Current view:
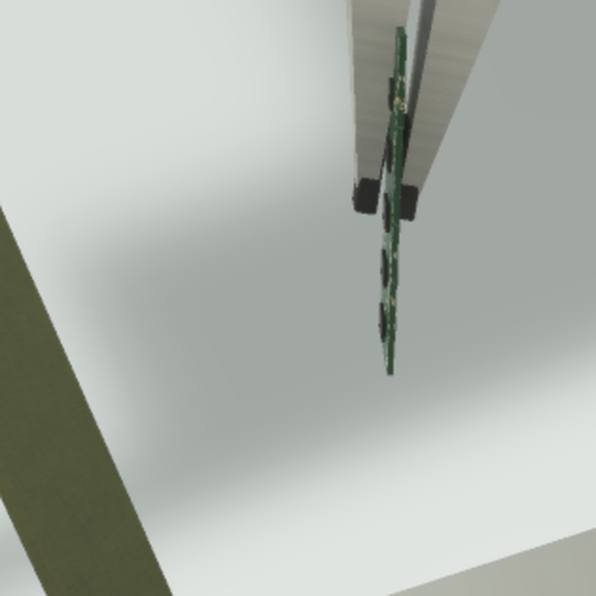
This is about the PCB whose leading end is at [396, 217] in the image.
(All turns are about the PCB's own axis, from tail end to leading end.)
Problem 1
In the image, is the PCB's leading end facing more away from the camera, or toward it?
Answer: Toward
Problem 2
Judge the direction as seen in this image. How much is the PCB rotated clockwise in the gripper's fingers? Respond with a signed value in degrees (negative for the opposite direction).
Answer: -6
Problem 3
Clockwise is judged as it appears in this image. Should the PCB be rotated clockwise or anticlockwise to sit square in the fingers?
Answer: Clockwise
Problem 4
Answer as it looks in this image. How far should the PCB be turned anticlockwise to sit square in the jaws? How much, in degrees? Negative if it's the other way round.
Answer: -6
